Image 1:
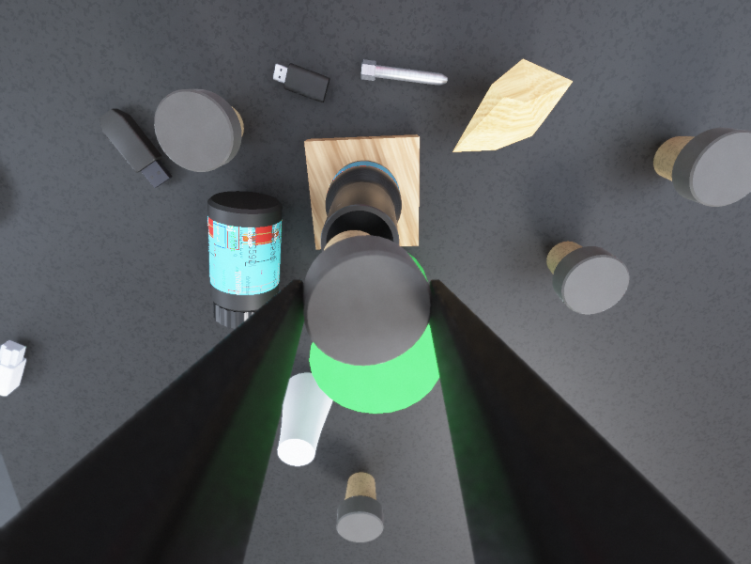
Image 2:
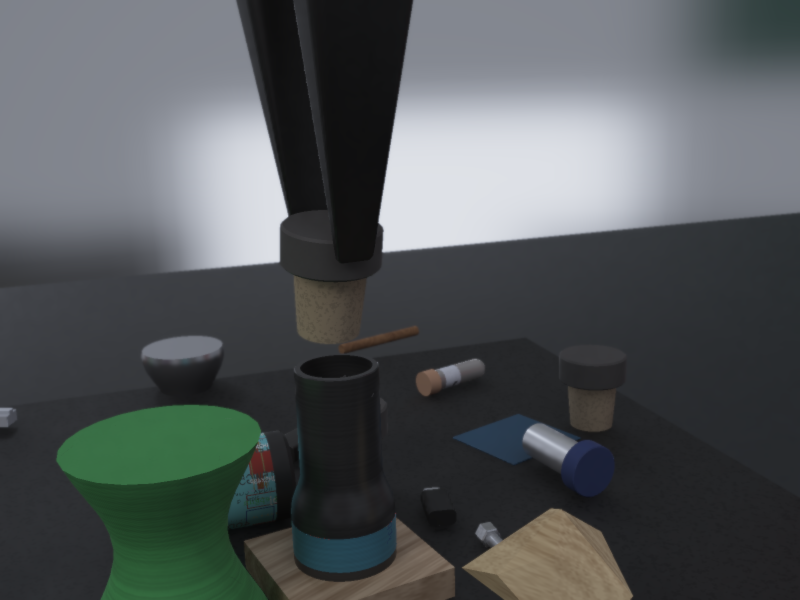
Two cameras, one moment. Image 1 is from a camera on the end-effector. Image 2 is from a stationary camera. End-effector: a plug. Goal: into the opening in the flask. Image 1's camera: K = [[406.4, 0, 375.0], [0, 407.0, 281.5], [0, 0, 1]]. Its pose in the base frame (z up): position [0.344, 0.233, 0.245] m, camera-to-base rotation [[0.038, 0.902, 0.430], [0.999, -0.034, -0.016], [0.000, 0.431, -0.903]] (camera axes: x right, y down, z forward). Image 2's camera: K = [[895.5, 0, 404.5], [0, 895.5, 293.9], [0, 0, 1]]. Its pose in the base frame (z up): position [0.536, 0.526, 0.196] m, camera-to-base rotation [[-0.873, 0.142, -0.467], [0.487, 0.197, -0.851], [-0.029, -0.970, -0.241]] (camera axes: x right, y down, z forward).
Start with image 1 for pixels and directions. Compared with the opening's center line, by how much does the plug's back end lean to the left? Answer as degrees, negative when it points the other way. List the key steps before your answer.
Tip at [352, 260]
30 mm back along its center line: [364, 294]
If it were straight, that would be at [348, 296]
The difference has a component of 15.5 px to the right
At about 3.15 px/mm, that's 15.5 / 3.15 = 4.9 mm
Its back end leans asin(4.9 / 30) = 9° that way, so its tip points to the left
=> -9

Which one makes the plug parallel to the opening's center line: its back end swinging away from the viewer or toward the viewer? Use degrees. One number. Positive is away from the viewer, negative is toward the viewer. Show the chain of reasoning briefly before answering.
Tip at [352, 260]
30 mm back along its center line: [364, 294]
If it were straight, that would be at [348, 296]
The difference has a component of 3.2 px toward the viewer
At about 2.8 px/mm, that's 3.2 / 2.8 = 1.1 mm
Its back end leans asin(1.1 / 30) = 2° that way, so its tip points away from the viewer
=> 2

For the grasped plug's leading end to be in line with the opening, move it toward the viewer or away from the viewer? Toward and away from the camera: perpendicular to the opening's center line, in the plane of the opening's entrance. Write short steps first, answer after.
Image 1: tip at [352, 260], opening at [359, 243]
Image 2: tip at [328, 330], opening at [336, 366]
Let g be the gap along the axis, d the offset away from image 1's camera, and s the offset to the right in image 1
s ≈ -2.0 mm
In image 1 it looks 6.6 mm out along the axis: 0.35 g + 0.94 d + 0.02 s = 6.6
In image 2 it looks 13.7 mm out along the axis: 0.95 g - 0.08 d - 0.3 s = 13.7
Solving: g = 13.9 mm, d = 1.9 mm
=> toward

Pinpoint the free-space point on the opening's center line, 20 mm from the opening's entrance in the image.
[358, 262]

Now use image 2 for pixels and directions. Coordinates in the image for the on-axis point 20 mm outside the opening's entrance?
[333, 316]

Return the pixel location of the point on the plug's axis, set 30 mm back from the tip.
[331, 257]

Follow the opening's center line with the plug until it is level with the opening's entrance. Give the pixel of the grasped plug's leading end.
[330, 365]

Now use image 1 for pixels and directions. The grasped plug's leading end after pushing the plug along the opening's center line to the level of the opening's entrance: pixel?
[354, 247]

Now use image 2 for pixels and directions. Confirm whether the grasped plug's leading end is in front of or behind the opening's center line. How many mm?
behind, 1.5 mm

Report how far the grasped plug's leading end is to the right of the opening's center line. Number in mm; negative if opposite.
-2.3
